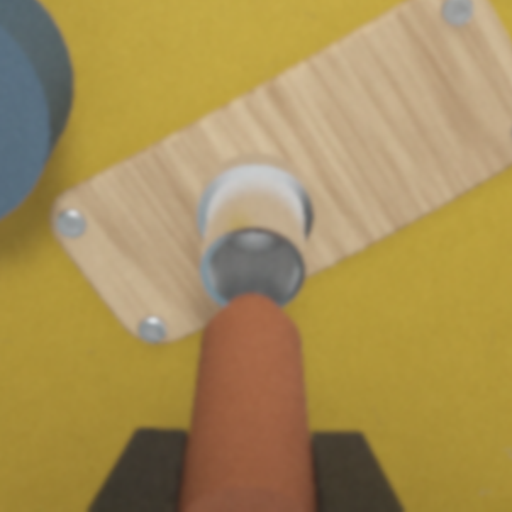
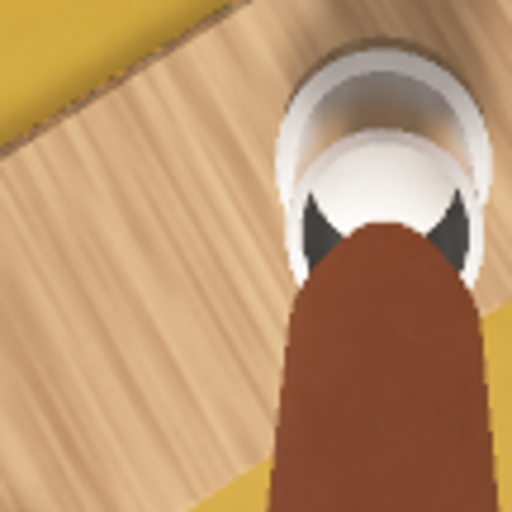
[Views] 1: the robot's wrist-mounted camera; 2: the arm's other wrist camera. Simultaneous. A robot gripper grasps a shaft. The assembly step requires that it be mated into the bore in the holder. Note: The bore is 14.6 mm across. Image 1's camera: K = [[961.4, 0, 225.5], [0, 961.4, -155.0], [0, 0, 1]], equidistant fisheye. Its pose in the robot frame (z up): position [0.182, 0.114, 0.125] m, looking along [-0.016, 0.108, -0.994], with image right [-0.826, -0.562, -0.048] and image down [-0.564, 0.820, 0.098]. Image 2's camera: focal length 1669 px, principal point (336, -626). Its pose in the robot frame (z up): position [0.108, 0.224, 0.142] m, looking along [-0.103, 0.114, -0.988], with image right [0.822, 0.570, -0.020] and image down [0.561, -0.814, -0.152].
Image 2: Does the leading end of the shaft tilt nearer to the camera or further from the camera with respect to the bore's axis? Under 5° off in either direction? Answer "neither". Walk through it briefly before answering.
If it were straight, the shaft would be seen about 20° from end-on
It's seen about 27° from end-on
Its back end leans 27 - 20 = 7° further from the camera, so its leading end points nearer to the camera
Answer: Nearer

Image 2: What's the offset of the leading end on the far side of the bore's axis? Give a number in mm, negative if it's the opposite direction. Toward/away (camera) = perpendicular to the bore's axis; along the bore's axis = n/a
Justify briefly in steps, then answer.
Image 2: leading end at (385, 275), bore at (385, 233)
Image 1: leading end at (251, 319), bore at (253, 271)
Let g be the gap along the axis, d the offset away from image 2's camera, and s the offset to the right in image 2
s ≈ -0.1 mm
In image 2 it looks 2.9 mm out along the axis: 0.32 g + 0.95 d = 2.9
In image 1 it looks 7.4 mm out along the axis: 0.52 g - 0.86 d + 0.05 s = 7.4
Solving: g = 12.4 mm, d = -1.1 mm
Answer: -1.1
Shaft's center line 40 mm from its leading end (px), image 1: (248, 470)
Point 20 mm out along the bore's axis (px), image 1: (249, 341)
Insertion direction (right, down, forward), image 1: [0.05, -0.10, 0.99]
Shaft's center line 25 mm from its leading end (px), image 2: (383, 476)
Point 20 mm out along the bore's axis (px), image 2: (387, 329)
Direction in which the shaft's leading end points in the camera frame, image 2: [0.03, 0.03, 1.00]
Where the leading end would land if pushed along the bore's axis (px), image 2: (384, 220)
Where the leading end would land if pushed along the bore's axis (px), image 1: (253, 277)
